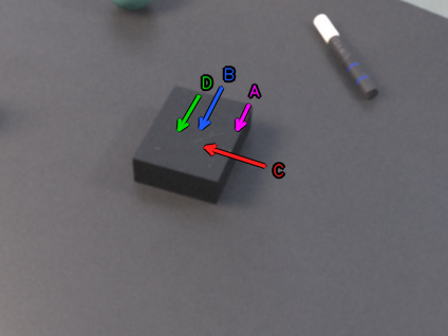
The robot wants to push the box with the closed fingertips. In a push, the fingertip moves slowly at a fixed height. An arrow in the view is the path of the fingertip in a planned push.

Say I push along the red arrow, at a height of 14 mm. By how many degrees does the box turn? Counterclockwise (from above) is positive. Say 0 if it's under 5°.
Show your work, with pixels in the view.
The push goes from [264, 166] to [205, 147].
In the view, it goes mostly left.
The center of mass is at [194, 142].
The push's line passes through the center of mass.
Pushing left, through the center of mass, slides it with almost no turn.
Answer: 0
